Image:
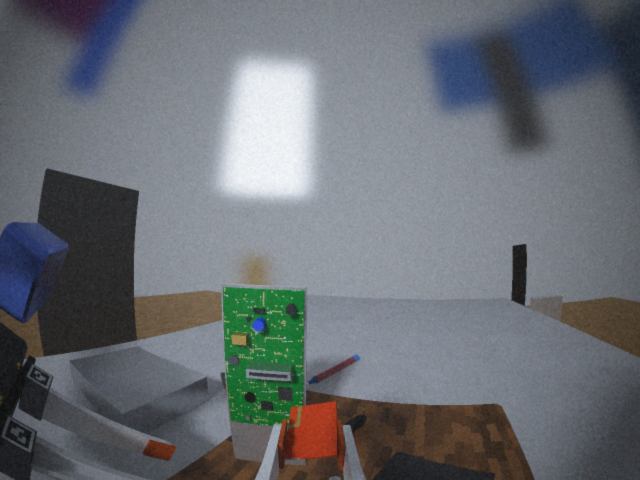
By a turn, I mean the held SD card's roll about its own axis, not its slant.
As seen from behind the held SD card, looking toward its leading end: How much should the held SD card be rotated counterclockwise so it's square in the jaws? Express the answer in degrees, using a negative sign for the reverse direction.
-17
